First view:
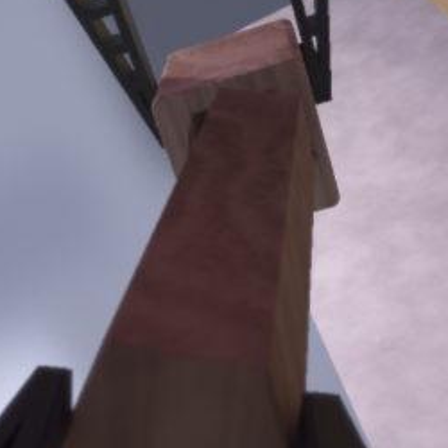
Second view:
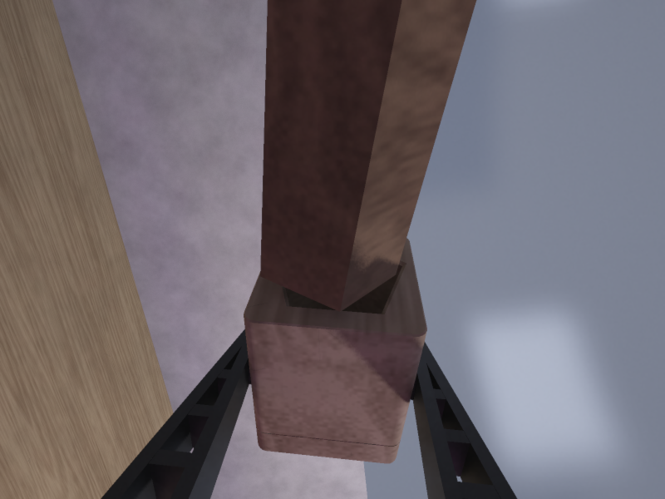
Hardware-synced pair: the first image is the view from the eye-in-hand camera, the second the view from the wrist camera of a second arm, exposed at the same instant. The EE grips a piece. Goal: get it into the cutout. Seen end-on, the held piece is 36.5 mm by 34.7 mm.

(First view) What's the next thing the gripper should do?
Swing the piece's rear end 6° right, pivoting on its tip. Roll it 22° counterclockwise, as seen from its rear end. Move the piece 2 mm left and 5 mm away from the camera. Then push it straight in.
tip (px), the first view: [254, 142]
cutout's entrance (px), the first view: [246, 154]
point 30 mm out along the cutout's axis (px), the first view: [247, 194]
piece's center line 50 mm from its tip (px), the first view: [236, 212]
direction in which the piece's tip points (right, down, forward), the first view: [0.21, -0.38, 0.90]
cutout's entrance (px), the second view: [338, 270]
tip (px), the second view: [326, 263]
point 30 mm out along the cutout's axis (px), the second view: [344, 174]
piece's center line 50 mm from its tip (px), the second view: [356, 68]
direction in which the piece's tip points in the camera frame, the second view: [-0.12, 0.81, 0.57]
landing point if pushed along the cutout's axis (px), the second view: [325, 279]
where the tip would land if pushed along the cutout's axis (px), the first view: [253, 136]
